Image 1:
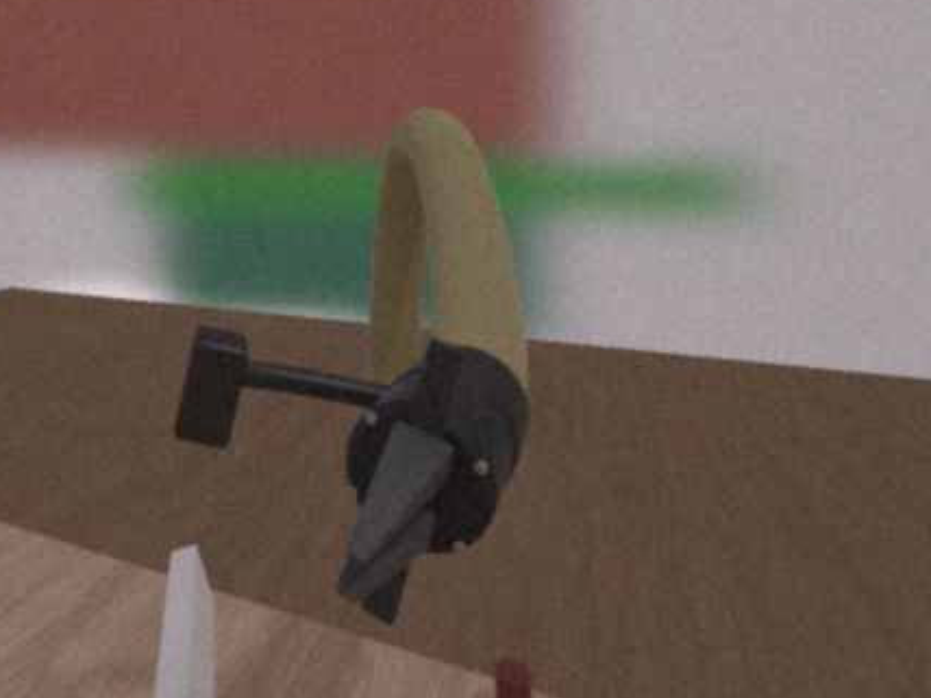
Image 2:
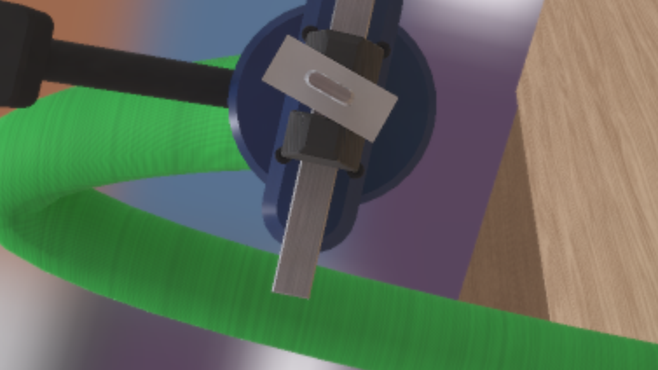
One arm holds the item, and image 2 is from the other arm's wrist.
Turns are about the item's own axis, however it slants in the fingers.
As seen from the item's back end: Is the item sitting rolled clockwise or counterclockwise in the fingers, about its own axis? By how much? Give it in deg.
17.3° counterclockwise
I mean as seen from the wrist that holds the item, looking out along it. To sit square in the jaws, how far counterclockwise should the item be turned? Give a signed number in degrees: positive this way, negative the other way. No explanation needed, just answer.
-17.3
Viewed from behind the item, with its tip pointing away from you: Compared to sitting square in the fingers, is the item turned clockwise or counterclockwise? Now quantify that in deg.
17.3° counterclockwise
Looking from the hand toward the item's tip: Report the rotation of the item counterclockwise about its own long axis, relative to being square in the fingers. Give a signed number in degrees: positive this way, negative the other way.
17.3
